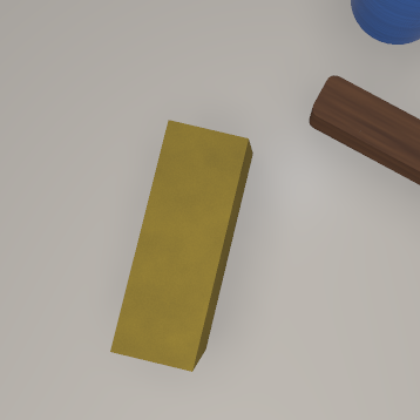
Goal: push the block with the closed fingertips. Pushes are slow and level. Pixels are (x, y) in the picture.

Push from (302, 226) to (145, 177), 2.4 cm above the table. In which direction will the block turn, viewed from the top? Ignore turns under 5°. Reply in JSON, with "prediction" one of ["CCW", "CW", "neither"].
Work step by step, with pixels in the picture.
In the picture, it goes mostly left.
The center of mass is at (188, 243).
The push's line passes above the center of mass.
Pushing left, above the center of mass, turns it counterclockwise.
Answer: {"prediction": "CCW"}
